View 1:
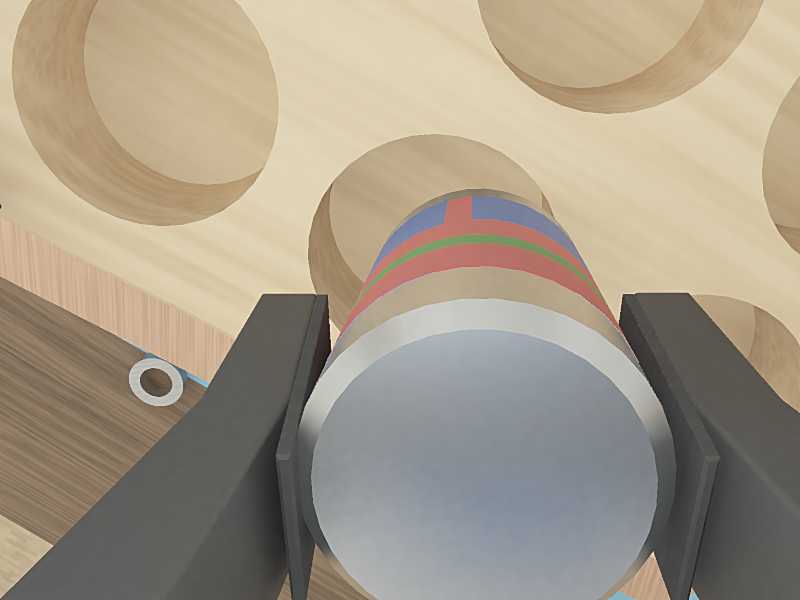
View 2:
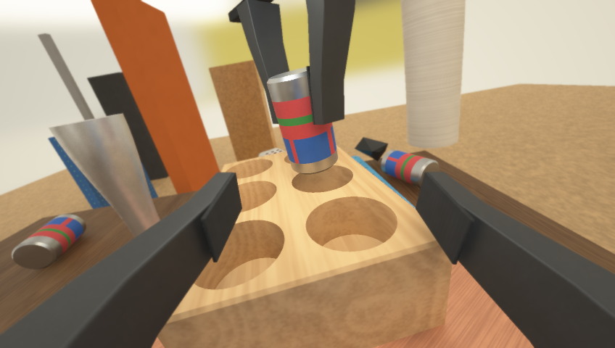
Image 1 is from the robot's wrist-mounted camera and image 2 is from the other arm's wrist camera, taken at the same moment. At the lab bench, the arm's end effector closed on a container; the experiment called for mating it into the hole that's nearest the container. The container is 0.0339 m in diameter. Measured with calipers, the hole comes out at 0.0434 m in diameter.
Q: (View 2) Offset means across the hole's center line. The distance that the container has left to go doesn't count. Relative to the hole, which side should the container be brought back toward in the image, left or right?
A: Right
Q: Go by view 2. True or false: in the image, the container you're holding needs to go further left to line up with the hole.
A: False
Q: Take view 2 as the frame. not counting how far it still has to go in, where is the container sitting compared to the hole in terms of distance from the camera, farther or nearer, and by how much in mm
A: farther, 6.8 mm
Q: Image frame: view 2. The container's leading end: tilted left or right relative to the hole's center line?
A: right
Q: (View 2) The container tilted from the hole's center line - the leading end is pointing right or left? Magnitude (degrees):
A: 4° right
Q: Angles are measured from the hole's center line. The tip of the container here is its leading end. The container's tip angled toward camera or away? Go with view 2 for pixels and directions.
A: away
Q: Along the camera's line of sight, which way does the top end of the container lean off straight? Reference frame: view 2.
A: Toward the camera
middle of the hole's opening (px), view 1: x=433, y=260
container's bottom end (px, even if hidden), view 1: x=477, y=290
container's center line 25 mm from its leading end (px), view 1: x=478, y=344
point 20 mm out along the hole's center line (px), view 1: x=430, y=307
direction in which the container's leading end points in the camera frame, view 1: [0.09, -0.30, 0.95]
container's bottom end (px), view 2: x=314, y=163
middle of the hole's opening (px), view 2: x=321, y=177
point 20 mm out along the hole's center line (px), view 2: x=317, y=150
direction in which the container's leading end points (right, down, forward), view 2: [0.22, 0.85, 0.48]
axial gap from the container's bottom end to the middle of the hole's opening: 0.0087 m
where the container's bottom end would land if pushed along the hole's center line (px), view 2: x=316, y=174
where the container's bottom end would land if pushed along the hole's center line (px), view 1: x=475, y=271
